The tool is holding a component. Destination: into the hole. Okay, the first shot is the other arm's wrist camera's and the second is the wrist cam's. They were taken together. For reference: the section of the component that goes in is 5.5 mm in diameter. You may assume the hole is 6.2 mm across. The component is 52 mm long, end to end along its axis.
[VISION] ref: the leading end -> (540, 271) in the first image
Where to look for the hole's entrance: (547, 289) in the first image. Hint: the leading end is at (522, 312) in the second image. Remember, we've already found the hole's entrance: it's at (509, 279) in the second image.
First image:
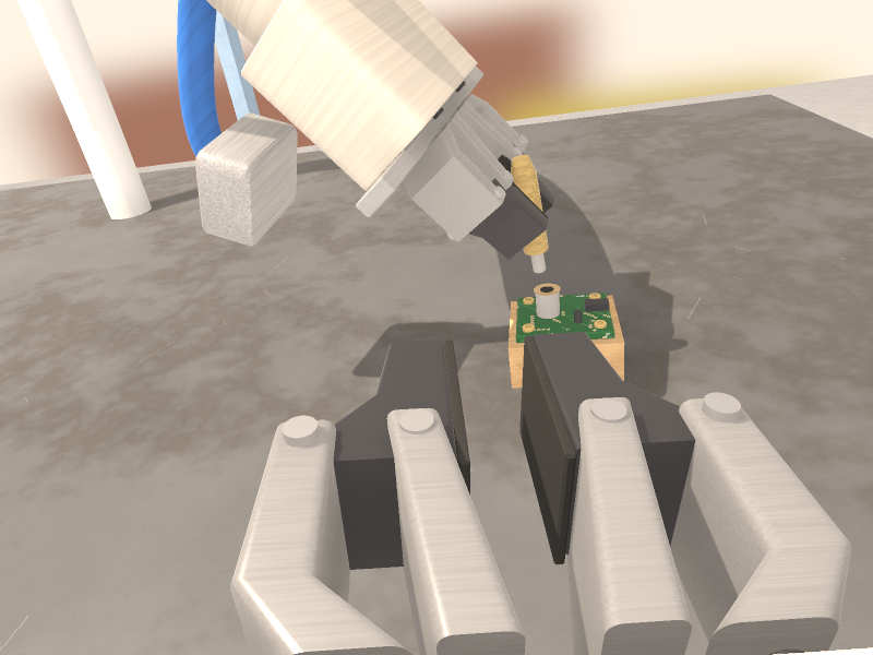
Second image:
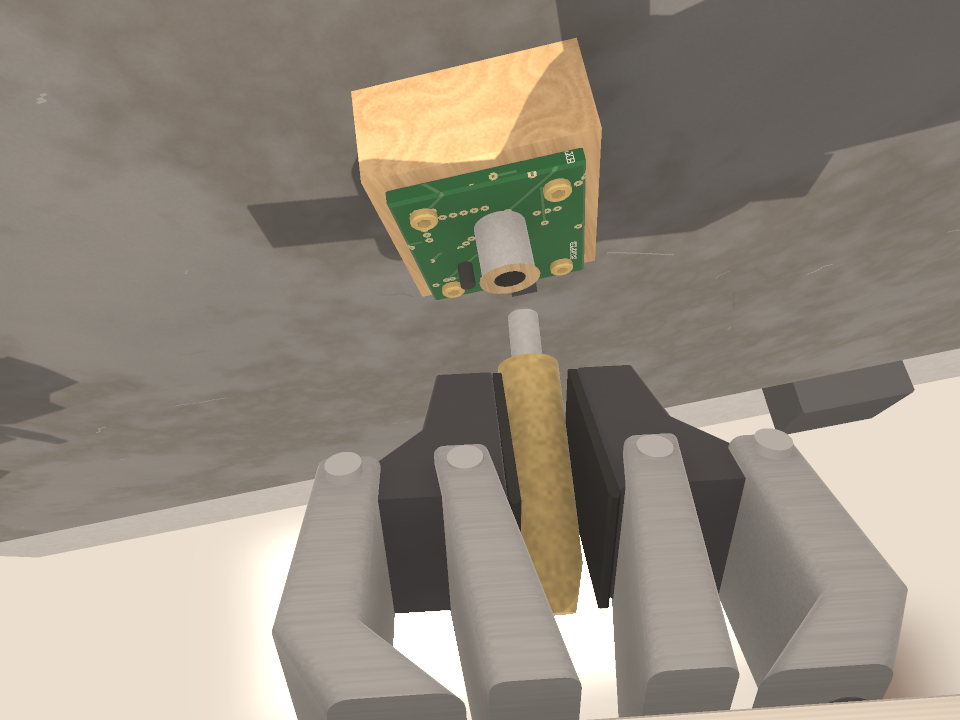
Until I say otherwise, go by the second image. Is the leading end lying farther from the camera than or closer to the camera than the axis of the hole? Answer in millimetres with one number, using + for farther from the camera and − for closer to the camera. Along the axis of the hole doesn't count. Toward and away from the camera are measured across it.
-2.6
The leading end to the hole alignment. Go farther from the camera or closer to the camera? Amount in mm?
2.6 mm farther
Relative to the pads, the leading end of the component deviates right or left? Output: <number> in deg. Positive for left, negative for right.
0
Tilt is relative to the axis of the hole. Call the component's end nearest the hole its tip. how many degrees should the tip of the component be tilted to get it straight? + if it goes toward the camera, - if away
+5°
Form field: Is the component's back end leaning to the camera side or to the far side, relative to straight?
The back end leans 5° to the camera side.
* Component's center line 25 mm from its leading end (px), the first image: (531, 219)
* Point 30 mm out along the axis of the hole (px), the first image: (543, 225)
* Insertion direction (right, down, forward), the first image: [0.14, 0.86, 0.49]
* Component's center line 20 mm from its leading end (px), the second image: (532, 414)
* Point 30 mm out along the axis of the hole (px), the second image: (539, 428)
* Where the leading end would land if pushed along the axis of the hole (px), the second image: (514, 271)
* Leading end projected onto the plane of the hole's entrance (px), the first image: (541, 288)
